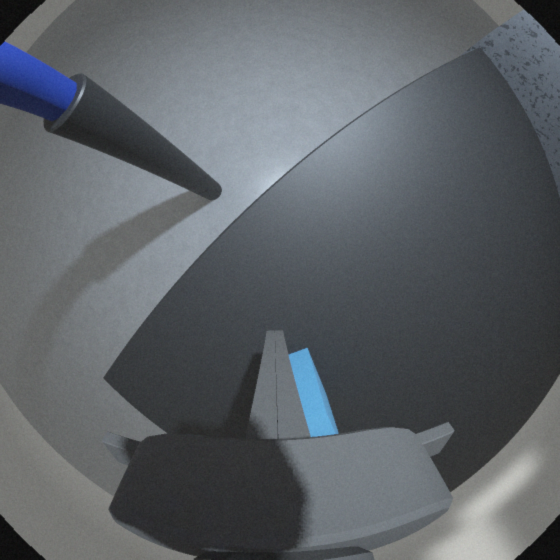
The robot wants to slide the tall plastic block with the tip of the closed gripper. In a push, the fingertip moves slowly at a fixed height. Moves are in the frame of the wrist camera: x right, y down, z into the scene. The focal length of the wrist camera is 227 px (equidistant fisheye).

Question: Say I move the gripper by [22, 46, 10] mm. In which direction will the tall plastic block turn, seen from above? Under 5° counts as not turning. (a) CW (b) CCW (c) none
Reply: c
